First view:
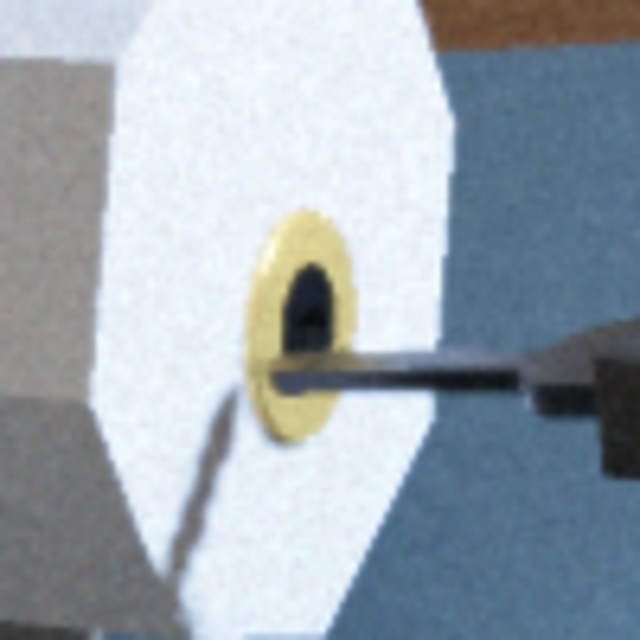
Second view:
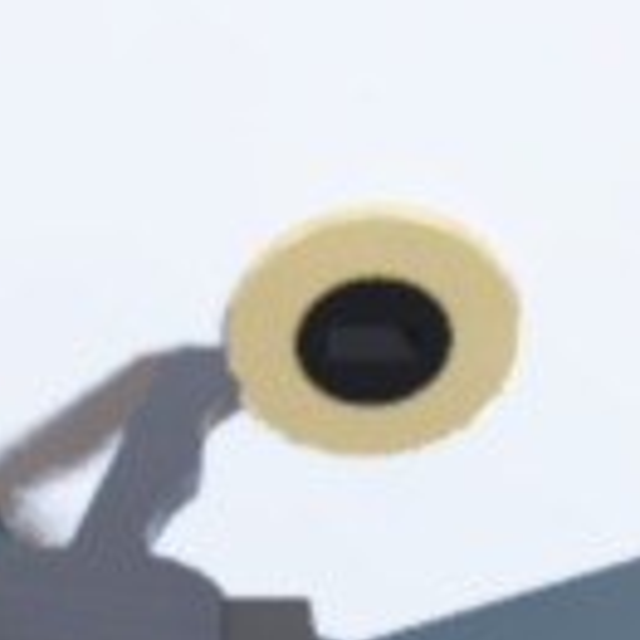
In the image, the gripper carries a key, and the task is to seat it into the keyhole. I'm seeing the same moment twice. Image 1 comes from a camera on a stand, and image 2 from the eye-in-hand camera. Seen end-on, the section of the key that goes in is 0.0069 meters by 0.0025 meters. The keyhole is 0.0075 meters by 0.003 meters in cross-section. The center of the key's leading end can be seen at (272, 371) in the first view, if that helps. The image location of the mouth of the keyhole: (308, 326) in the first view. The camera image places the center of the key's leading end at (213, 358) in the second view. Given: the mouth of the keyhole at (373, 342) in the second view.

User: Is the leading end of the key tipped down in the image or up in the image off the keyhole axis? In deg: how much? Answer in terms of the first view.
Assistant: Down, 4 degrees
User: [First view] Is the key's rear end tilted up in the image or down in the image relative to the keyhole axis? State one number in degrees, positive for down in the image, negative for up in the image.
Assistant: -4
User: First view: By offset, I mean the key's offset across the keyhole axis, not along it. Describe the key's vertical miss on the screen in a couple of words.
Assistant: Too far down
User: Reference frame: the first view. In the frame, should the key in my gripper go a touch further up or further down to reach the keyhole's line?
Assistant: up
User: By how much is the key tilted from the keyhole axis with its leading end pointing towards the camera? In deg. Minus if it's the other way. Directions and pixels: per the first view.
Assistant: -14
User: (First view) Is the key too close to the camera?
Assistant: Yes.
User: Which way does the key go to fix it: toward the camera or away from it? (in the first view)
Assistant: Away from the camera, 11.9 mm.
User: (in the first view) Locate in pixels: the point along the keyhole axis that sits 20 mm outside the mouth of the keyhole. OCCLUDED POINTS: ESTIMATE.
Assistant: (489, 339)
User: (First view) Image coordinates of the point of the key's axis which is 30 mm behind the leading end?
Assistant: (514, 367)
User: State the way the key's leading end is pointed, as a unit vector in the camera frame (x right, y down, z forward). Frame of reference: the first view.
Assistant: [-0.77, 0.05, 0.63]
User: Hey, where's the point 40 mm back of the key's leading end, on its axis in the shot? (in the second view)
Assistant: (93, 618)
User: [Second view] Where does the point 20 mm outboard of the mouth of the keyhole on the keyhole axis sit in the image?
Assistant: (389, 495)
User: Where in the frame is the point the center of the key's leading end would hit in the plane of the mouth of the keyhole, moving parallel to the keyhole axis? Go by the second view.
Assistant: (213, 343)
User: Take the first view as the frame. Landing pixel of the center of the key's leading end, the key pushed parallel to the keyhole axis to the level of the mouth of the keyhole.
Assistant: (252, 370)
